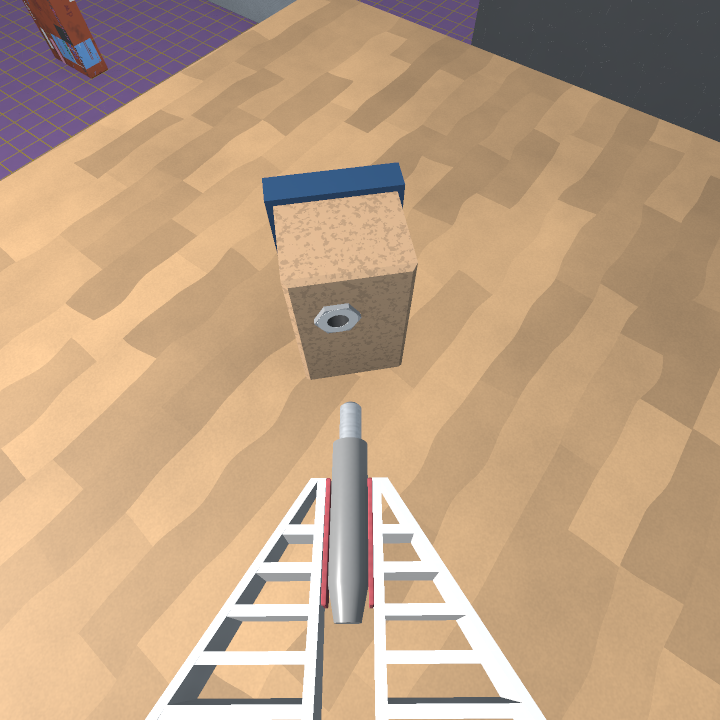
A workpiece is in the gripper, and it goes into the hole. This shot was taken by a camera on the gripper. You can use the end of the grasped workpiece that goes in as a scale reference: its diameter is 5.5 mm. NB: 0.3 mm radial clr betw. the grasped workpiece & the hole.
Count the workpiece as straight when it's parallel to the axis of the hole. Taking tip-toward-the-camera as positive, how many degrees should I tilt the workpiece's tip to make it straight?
6.9 degrees

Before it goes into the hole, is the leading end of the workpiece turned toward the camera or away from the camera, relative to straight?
away

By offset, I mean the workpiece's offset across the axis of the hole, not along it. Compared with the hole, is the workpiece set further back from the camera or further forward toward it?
Further back

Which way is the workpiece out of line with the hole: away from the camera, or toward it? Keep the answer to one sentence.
It is out of line away from the camera.

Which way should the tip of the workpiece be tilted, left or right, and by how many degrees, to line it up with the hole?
Left, 9.0 degrees

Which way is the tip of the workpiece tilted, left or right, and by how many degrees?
Right, 9.0 degrees
